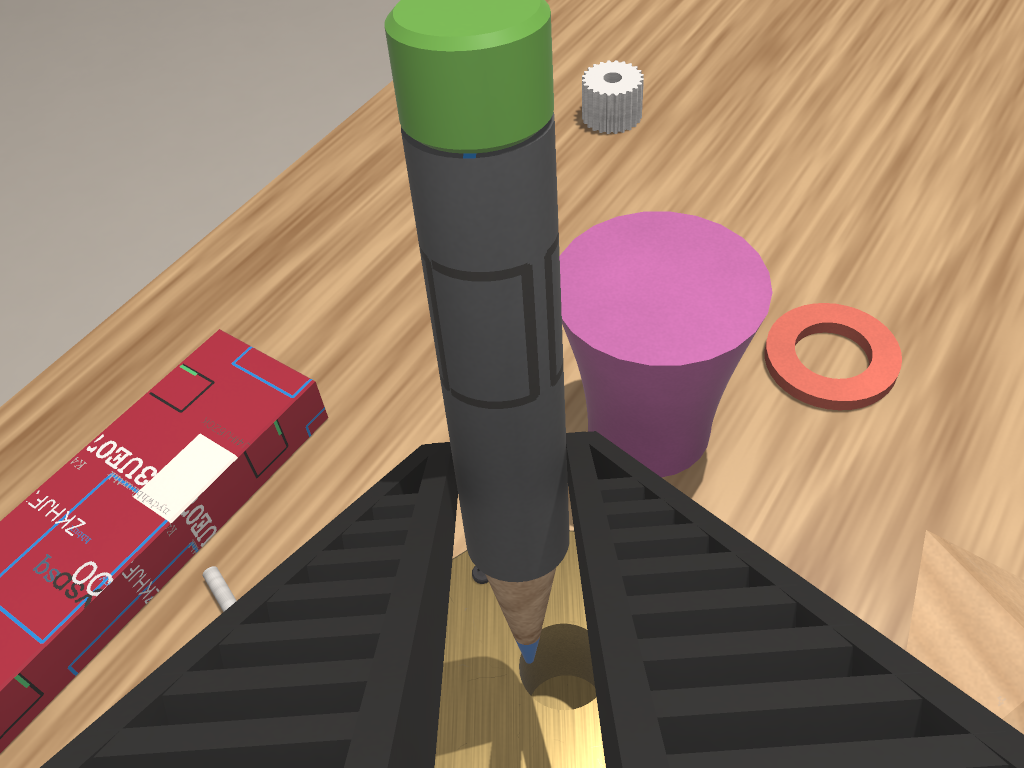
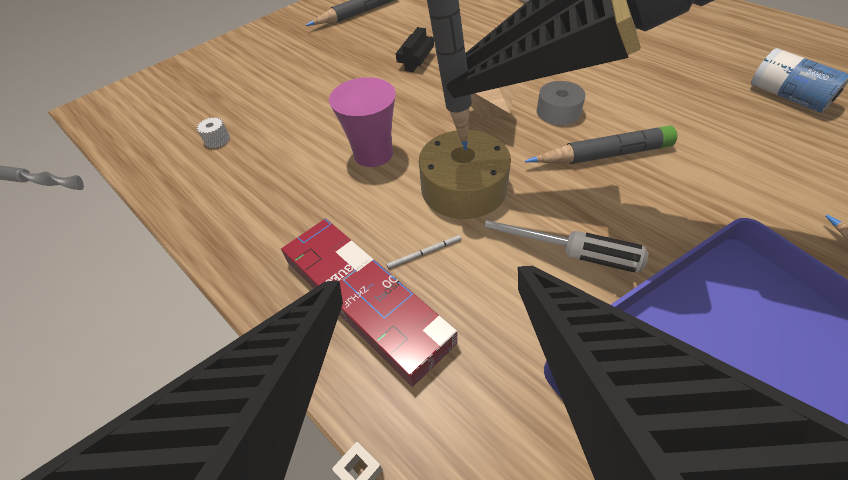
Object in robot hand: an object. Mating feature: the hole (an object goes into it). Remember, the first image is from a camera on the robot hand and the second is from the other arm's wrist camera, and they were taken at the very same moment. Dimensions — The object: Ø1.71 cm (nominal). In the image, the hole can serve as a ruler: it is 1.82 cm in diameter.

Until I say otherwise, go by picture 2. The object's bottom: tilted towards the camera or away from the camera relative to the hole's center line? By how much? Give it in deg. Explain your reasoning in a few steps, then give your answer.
Bottom at (465, 149)
50 mm back along its center line: (456, 86)
If it were straight, that would be at (466, 86)
The difference has a component of 0.8 px away from the camera
At about 0.9 px/mm, that's 0.8 / 0.9 = 0.9 mm
Its top leans asin(0.9 / 50) = 1° that way, so its bottom points towards the camera
Answer: Towards, 1°
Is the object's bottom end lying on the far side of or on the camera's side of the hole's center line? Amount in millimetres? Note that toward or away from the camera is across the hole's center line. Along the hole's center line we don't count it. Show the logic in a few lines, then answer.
Picture 2: bottom at (465, 149), hole at (462, 154)
Picture 1: bottom at (529, 659), hole at (563, 665)
Let g be the gap along the axis, d the offset away from picture 2's camera, and s the offset to the right in picture 2
s ≈ 2.0 mm
In picture 2 it looks 3.5 mm out along the axis: 0.76 g + 0.65 d = 3.5
In picture 1 it looks -6.5 mm across the axis (right is positive): 0.99 d + 0.12 s = -6.5
Solving: g = 10.4 mm, d = -6.8 mm
Answer: Camera's side, 6.8 mm
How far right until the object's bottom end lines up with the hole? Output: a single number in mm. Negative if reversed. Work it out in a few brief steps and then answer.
Bottom at (465, 149), hole at (462, 154)
Gap along the axis ≈ 10.3 mm
Pushed straight in, it lands at (465, 160)
Its miss has a component of 2.8 px right
Scale that way ≈ 1.36 px/mm
Offset = 2.8 / 1.36 = 2.1 mm
Answer: -2.1
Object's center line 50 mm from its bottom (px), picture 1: (512, 488)
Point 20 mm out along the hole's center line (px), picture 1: (561, 622)
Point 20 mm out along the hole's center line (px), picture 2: (463, 132)
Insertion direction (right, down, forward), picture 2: [0.05, 0.61, 0.79]
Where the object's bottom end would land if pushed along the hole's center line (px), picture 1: (532, 680)
